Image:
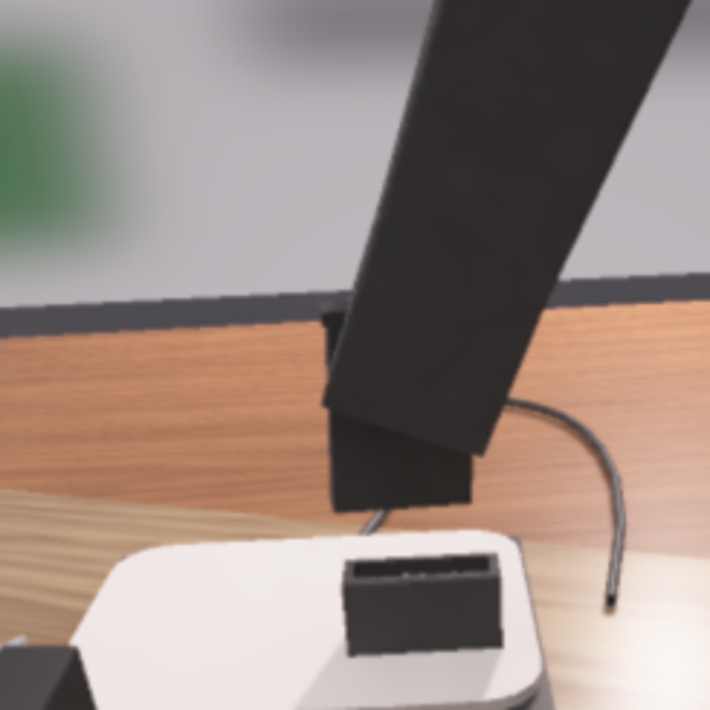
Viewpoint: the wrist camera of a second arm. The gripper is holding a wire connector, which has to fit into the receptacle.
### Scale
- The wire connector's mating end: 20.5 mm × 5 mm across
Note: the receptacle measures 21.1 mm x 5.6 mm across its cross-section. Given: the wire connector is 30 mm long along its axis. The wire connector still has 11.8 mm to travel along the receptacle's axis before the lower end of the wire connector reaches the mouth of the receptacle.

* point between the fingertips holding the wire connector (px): [404, 398]
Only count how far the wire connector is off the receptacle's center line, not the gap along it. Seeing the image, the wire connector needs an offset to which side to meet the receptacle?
The right
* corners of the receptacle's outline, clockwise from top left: [353, 562], [488, 555], [490, 571], [351, 579]
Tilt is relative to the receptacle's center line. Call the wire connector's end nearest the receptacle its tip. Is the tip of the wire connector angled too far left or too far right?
Too far left
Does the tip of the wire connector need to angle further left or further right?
Further right
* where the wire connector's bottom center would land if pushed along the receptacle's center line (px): [406, 574]
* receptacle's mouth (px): [421, 566]
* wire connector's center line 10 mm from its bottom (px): [401, 440]
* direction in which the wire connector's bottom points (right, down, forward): [-0.05, 0.89, 0.44]
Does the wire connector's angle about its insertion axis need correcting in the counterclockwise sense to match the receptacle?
No.
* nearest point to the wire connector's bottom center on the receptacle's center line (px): [417, 496]
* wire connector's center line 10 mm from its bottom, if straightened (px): [397, 439]
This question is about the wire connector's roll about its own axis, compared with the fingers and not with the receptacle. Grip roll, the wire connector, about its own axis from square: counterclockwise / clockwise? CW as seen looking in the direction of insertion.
counterclockwise
